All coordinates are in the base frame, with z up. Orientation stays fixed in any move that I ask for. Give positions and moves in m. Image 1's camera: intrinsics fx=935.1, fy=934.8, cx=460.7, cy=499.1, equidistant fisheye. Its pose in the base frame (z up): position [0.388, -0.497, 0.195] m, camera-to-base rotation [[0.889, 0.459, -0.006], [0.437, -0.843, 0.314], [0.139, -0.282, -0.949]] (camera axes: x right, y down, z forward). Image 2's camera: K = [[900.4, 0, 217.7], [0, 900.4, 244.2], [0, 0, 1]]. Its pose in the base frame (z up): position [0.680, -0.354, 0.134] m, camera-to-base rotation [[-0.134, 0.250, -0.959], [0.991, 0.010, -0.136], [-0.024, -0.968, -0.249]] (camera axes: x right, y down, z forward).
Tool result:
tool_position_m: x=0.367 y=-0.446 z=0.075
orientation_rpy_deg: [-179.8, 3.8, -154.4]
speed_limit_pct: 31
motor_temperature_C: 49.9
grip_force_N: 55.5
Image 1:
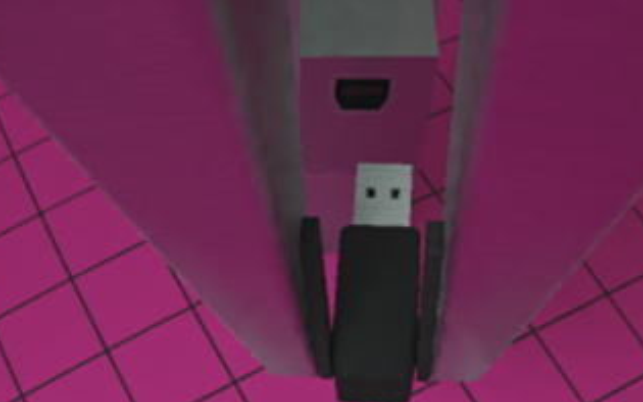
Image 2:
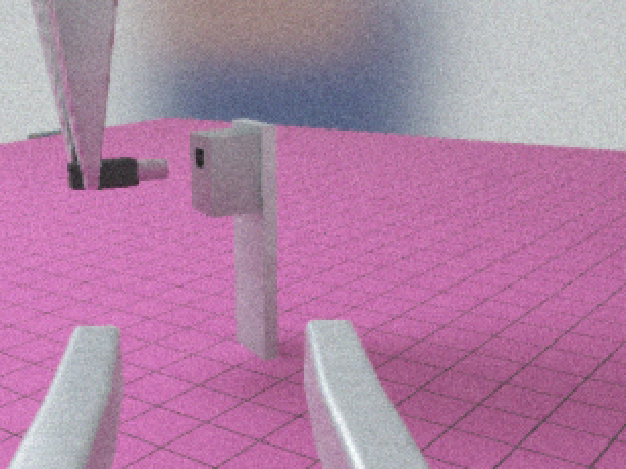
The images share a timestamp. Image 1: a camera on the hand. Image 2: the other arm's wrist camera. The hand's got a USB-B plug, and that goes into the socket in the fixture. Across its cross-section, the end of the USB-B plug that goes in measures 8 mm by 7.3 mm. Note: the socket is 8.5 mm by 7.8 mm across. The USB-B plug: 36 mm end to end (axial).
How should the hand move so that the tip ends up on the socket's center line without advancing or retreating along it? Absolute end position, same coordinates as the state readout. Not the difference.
x=0.364 y=-0.448 z=0.077
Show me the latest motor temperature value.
49.9 C
